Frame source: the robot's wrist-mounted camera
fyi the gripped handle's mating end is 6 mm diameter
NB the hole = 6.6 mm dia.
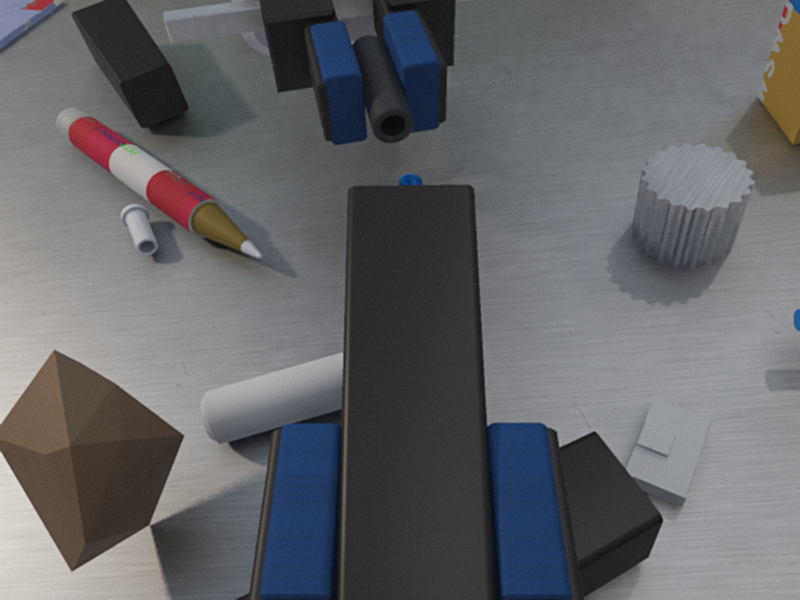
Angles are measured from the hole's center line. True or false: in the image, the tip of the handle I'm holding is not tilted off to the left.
True

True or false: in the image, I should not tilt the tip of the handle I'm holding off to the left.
False

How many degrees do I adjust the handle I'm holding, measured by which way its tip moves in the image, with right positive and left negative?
-12°

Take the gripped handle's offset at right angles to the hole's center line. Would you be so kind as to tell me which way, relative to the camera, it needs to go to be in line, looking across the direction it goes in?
Toward the camera

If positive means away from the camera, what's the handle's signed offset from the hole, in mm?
+2 mm

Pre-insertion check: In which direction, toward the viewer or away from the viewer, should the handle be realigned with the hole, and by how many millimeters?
Toward the viewer, 2 mm
